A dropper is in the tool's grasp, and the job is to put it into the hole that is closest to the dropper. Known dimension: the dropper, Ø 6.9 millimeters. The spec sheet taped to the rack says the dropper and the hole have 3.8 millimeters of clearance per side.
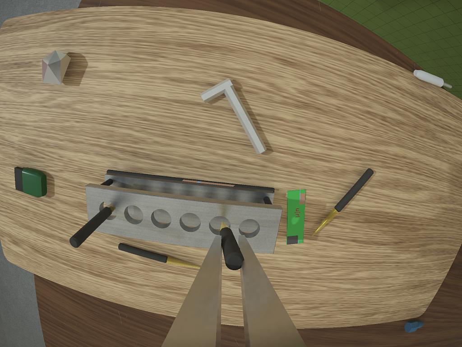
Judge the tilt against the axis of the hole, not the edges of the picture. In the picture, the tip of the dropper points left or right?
left
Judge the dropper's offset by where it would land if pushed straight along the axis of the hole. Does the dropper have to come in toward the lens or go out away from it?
out
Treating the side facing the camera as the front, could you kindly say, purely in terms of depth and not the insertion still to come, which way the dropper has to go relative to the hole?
Toward the back
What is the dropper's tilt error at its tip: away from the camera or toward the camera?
The tip is off by 16° away from the camera.
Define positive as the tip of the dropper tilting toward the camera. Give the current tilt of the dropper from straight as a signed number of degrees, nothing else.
-16
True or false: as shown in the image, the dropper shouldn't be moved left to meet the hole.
False
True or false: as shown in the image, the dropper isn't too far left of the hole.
True
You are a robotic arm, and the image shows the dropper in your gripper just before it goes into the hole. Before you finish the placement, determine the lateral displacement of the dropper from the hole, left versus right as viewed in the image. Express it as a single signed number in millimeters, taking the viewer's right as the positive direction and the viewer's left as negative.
+1.9 mm
